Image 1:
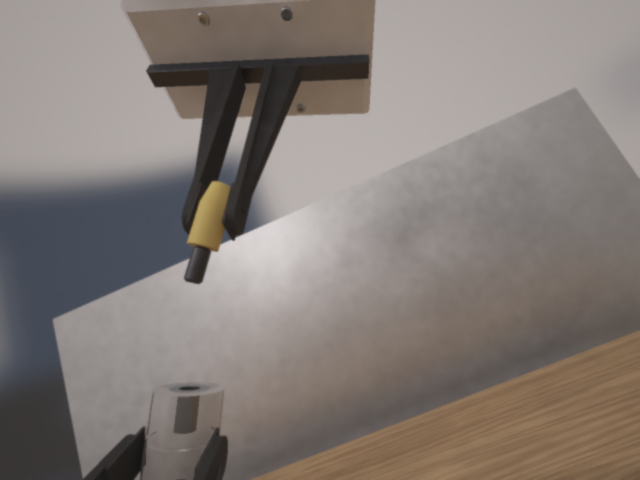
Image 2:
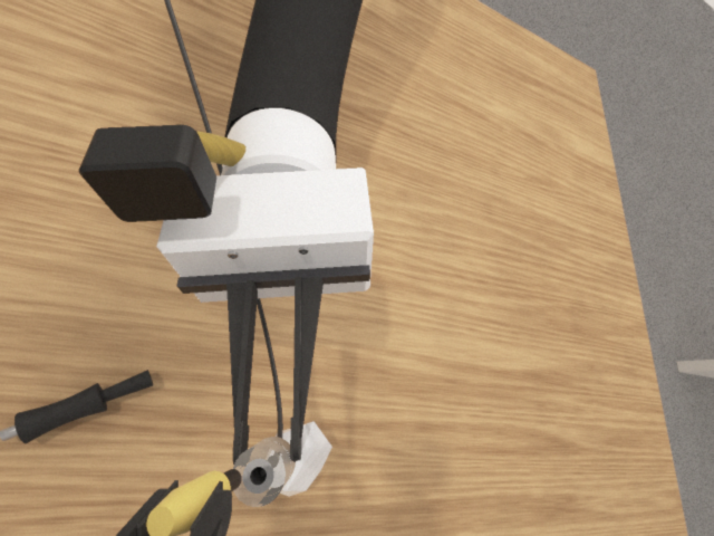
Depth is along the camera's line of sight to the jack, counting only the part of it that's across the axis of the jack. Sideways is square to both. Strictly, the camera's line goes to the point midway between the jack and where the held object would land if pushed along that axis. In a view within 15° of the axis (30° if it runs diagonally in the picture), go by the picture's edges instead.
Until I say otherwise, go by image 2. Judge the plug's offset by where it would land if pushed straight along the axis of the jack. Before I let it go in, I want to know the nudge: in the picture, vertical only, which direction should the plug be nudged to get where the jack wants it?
Down
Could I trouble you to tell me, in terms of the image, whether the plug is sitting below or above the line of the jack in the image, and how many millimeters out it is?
Above, 6 mm
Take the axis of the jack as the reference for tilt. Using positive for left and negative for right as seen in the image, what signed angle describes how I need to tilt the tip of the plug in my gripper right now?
9.4°
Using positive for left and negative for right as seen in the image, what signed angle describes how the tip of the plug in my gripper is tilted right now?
-9.4°
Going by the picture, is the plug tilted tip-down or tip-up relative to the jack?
tip-up
